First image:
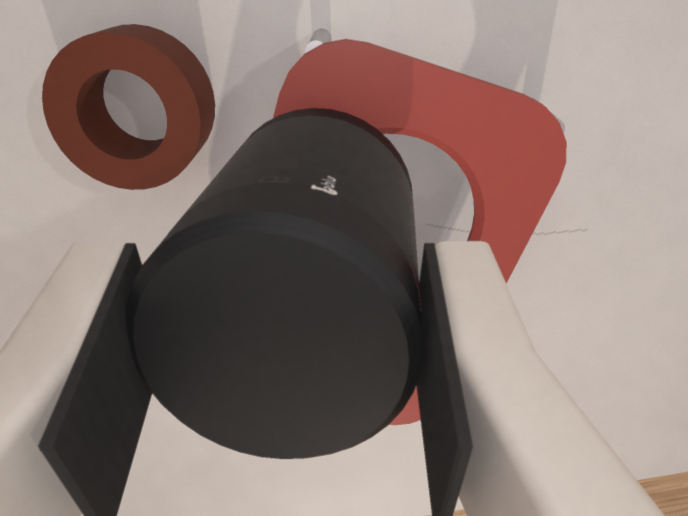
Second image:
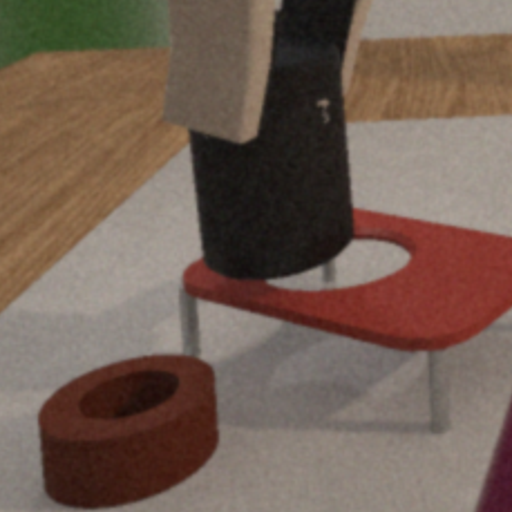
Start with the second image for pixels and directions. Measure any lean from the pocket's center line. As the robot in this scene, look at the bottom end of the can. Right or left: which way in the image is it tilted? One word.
right
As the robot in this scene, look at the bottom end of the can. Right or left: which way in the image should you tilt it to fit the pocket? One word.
left
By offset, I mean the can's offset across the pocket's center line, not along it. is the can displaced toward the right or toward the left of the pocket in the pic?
toward the left
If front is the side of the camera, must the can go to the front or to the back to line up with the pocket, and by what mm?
To the back, 10 mm.
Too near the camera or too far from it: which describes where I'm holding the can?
Too near the camera.
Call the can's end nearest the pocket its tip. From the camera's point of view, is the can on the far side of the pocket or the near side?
The near side
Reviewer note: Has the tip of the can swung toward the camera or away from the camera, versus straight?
The tip has swung 3° away from the camera.
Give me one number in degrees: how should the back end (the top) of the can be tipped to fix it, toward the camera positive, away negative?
-3°
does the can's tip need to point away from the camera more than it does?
no
